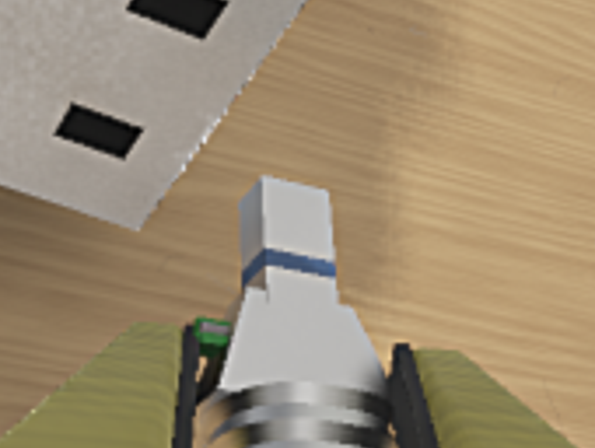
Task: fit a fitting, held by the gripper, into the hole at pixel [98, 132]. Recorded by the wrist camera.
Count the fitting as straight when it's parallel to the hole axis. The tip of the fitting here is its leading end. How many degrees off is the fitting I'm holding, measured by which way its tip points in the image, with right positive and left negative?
-7°

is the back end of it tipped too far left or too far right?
right

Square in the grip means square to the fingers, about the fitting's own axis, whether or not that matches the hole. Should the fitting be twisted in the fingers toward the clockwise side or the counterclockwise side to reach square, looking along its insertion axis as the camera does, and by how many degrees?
the counterclockwise side, 21 degrees

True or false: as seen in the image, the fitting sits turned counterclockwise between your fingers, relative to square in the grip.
False

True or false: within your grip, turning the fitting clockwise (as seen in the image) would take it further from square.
True

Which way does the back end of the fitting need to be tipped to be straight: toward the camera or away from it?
The back end needs to be tipped toward the camera.

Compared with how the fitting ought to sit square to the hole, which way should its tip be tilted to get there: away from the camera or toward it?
Away from the camera

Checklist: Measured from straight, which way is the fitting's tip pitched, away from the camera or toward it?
The tip is pitched 6° toward the camera.

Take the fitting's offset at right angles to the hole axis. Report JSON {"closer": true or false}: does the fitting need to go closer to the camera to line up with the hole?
{"closer": false}

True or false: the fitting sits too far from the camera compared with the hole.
False

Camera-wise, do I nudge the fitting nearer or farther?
farther

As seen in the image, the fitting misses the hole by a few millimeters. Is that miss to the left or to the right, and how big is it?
To the right, 20.8 mm
